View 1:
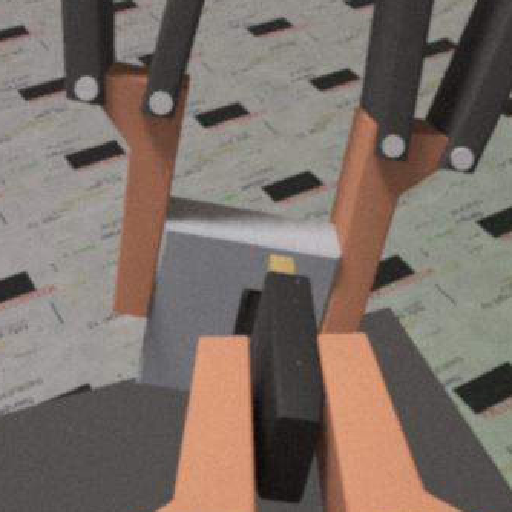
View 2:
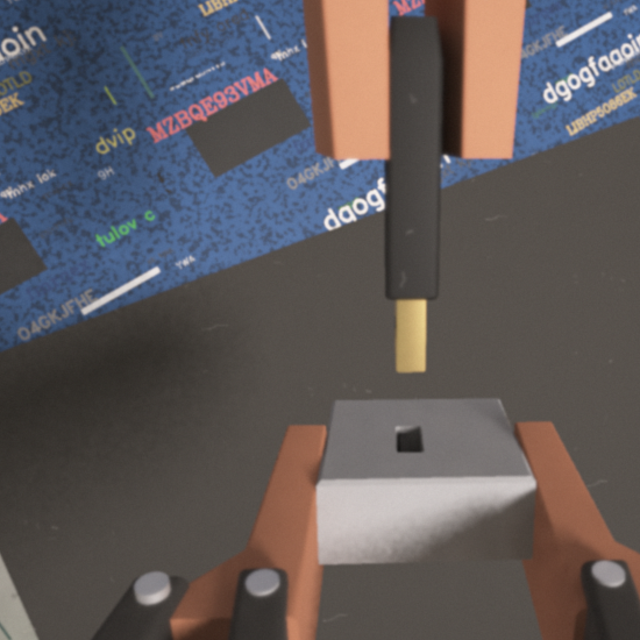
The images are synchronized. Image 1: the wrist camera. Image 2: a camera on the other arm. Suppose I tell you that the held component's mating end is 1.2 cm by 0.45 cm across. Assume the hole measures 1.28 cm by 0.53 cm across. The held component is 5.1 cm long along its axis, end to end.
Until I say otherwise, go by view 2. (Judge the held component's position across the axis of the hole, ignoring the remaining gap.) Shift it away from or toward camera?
Away
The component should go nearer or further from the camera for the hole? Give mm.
Further, 20.5 mm.
